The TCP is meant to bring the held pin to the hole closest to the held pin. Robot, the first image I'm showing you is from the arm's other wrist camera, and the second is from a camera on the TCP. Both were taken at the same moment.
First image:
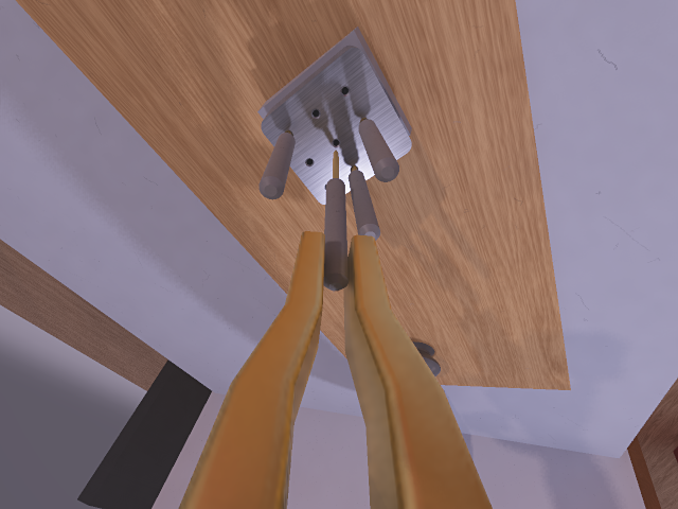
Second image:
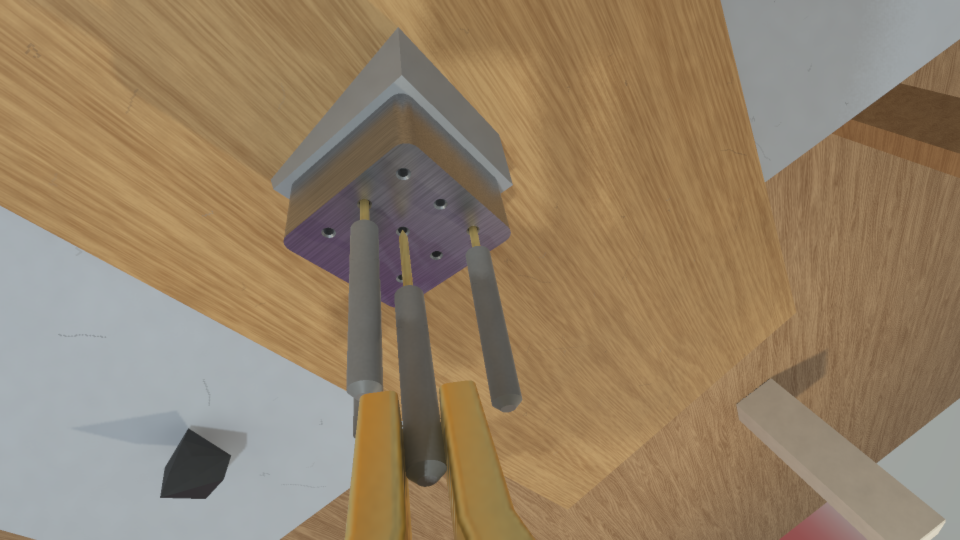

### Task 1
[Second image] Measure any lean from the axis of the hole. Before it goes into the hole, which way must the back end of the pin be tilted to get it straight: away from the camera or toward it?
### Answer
The back end must be tilted 10° away from the camera.
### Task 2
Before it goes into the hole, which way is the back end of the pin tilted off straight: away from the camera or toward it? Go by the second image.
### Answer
The back end is tilted 10° toward the camera.
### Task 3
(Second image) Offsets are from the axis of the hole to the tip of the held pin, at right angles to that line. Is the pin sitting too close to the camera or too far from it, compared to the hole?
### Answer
Too close
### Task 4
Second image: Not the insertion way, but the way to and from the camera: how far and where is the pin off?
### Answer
2.5 mm too close to the camera
